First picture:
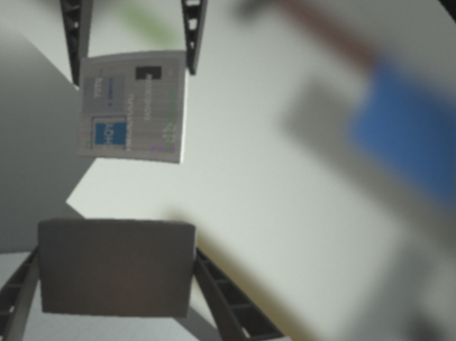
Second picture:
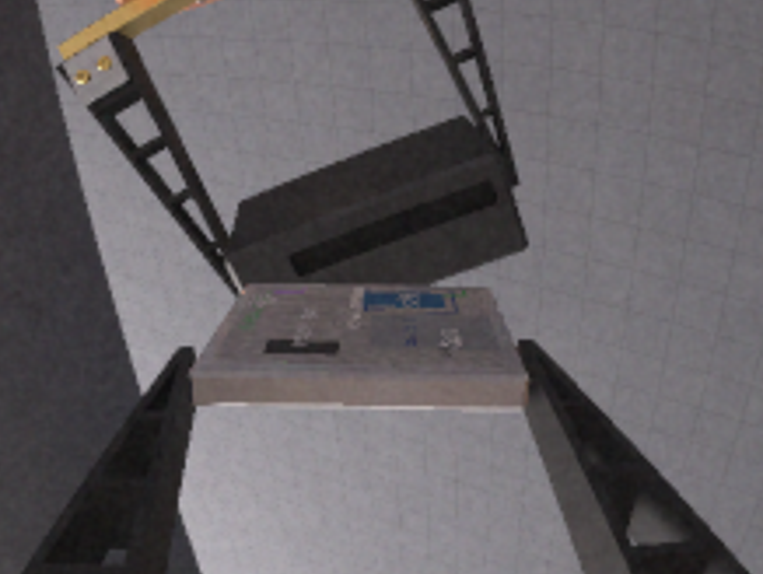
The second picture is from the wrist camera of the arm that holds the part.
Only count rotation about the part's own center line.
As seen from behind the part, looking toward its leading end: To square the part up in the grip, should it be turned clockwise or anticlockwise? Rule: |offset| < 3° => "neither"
neither
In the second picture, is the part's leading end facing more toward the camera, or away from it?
away
